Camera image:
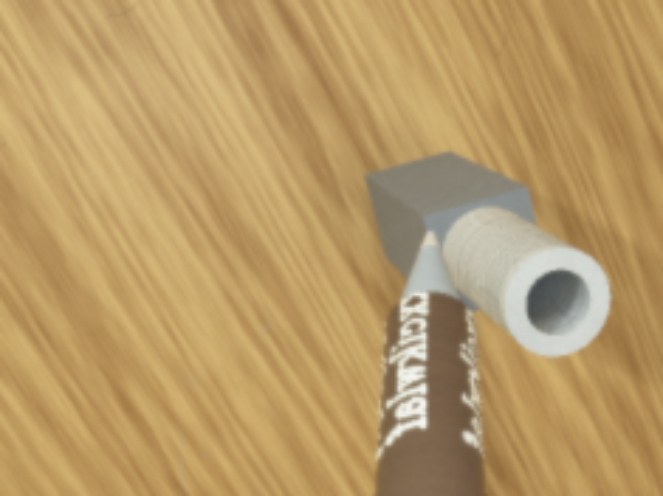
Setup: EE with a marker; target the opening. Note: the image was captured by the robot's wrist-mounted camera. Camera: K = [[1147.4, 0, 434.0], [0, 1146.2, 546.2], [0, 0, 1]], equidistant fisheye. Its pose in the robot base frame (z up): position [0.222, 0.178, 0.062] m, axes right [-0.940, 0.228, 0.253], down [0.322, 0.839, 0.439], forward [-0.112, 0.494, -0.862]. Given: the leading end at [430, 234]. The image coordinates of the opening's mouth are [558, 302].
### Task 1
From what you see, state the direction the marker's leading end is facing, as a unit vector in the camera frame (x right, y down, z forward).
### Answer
[0.00, -0.68, 0.74]
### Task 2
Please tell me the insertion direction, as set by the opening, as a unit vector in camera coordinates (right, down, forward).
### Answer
[-0.25, -0.44, 0.86]
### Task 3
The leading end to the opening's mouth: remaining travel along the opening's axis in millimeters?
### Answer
34.7 mm
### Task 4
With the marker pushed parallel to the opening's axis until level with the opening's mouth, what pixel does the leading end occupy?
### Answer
[383, 199]
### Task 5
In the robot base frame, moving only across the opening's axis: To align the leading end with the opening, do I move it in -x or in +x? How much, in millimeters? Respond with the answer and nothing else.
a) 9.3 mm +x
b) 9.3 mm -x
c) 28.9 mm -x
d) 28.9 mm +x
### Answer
c
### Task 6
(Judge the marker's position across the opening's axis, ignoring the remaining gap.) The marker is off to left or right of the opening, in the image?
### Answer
Left
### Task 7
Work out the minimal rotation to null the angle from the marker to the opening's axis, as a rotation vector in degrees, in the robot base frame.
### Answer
[12, -18, 0]
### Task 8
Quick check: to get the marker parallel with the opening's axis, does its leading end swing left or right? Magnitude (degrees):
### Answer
14.0 deg left
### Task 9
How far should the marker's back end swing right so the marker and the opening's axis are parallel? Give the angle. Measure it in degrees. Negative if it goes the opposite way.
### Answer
14.0
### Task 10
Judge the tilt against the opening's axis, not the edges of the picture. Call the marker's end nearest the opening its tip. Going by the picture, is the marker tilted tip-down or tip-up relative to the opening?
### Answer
tip-up
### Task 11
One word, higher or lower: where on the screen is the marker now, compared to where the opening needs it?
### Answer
higher
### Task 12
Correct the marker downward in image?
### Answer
Yes
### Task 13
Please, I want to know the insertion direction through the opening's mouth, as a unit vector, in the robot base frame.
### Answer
[0.00, 0.00, -1.00]
